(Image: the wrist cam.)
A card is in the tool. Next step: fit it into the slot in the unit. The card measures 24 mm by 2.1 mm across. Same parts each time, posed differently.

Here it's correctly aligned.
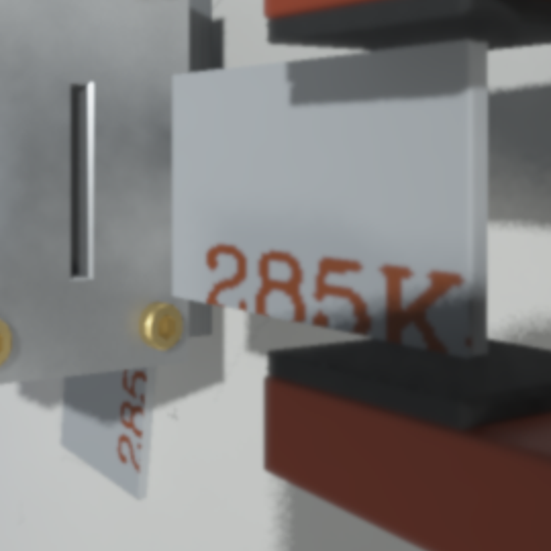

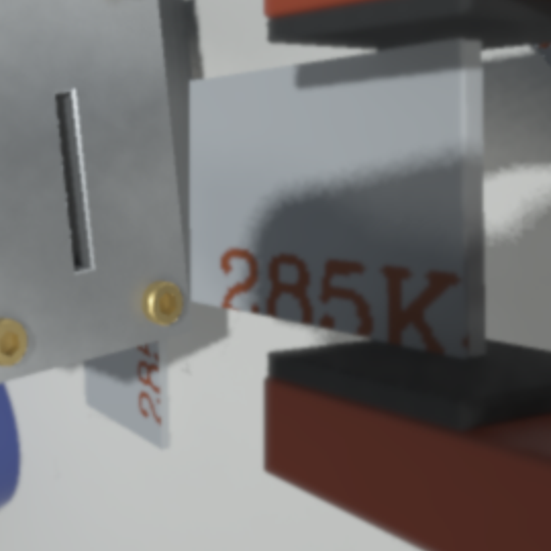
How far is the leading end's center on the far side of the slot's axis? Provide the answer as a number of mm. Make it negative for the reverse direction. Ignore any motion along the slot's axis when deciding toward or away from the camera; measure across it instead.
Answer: -2.2

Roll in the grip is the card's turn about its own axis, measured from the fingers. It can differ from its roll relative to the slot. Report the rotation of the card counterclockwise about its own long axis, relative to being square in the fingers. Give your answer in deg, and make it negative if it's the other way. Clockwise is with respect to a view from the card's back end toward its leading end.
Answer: -0.6

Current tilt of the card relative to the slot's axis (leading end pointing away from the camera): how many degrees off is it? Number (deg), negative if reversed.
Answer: 5.2
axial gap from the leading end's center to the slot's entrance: 25.5 mm

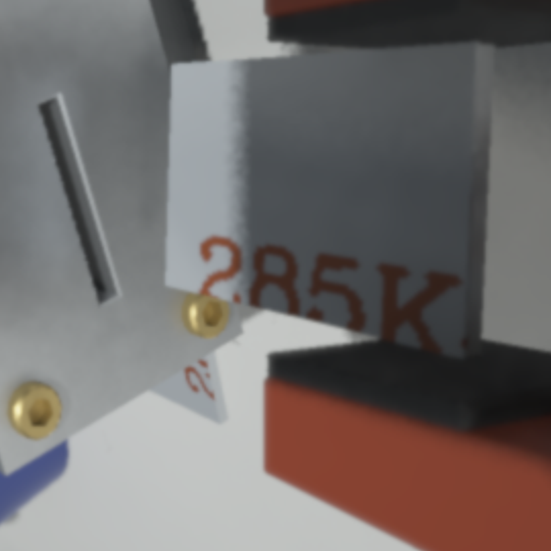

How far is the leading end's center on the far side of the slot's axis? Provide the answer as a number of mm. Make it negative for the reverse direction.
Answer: 5.9

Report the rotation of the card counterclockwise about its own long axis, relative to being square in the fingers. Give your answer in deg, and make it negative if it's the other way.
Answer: 0.0

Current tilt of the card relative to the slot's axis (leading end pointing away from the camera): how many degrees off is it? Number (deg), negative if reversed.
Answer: -1.1
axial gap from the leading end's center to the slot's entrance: 8.5 mm

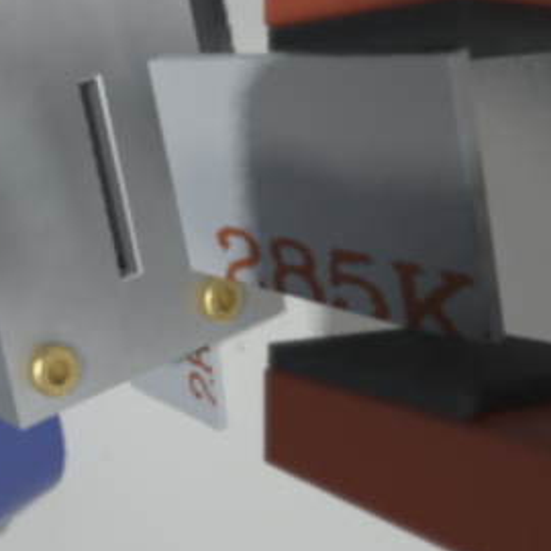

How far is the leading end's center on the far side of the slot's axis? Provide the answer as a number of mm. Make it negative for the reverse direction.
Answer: -0.8

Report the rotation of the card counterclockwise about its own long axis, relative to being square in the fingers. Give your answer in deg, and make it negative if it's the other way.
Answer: 19.0

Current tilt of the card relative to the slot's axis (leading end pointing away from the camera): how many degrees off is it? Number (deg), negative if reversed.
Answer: -1.3
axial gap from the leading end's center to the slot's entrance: 12.1 mm

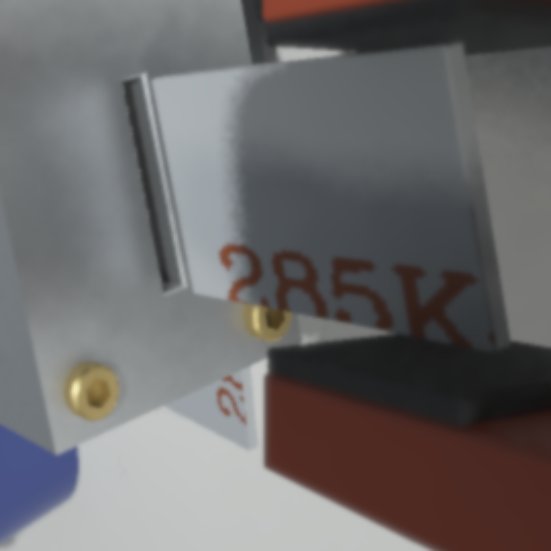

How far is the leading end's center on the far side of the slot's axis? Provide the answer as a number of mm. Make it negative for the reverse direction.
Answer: 0.0

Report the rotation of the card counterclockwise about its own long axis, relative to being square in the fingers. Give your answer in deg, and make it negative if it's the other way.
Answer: 14.1

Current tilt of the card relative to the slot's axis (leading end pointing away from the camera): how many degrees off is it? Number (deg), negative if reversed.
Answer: 0.1
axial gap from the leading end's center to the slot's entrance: 3.8 mm

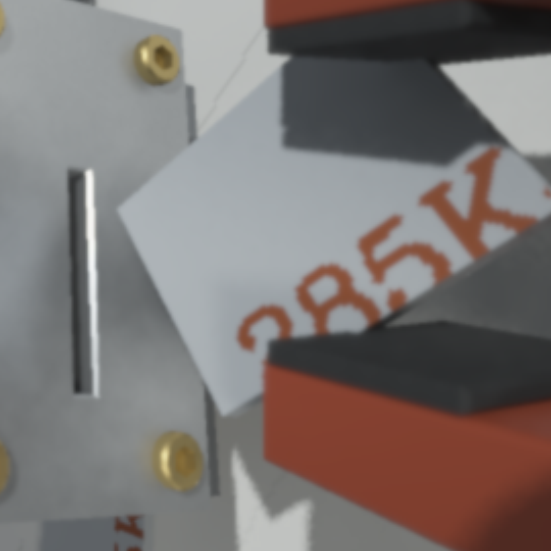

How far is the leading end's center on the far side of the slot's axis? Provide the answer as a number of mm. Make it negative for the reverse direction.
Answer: 1.5

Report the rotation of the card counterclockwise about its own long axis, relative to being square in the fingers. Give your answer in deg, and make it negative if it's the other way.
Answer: -15.2

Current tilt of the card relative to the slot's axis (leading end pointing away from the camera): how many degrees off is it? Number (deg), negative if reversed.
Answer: -13.2
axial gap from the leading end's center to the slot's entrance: 10.8 mm

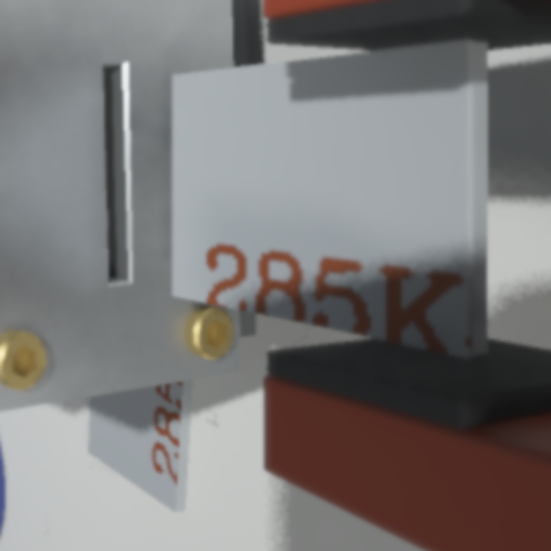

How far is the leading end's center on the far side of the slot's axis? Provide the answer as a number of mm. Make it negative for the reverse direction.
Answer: 3.9

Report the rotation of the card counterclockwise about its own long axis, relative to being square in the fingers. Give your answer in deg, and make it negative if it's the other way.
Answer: 0.0

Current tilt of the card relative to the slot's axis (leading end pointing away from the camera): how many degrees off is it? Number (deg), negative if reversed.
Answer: 0.0
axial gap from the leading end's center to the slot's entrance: 5.6 mm

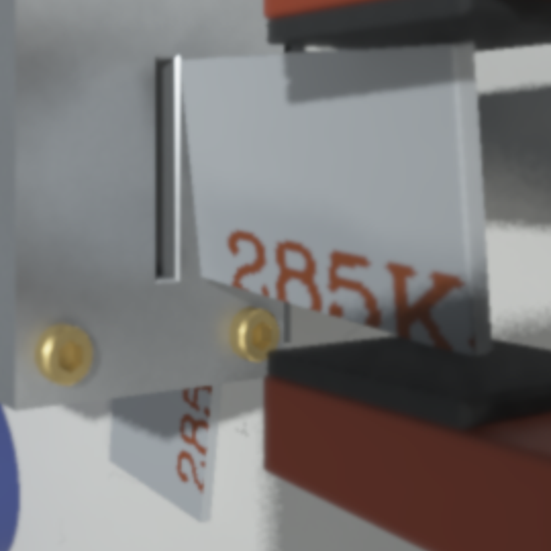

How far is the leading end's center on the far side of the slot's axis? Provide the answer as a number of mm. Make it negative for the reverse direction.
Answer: 2.1

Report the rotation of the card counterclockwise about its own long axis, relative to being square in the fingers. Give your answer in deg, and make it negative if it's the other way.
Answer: 9.5

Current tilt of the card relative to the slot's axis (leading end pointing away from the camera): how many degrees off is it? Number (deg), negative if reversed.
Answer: 5.5
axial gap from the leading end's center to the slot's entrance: 2.4 mm
